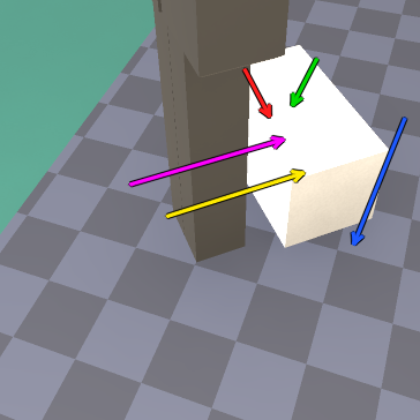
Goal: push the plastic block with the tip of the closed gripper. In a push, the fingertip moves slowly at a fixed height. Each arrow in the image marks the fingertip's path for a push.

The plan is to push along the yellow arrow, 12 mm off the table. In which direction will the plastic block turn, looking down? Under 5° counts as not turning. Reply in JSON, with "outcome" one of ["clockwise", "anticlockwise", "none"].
{"outcome": "anticlockwise"}
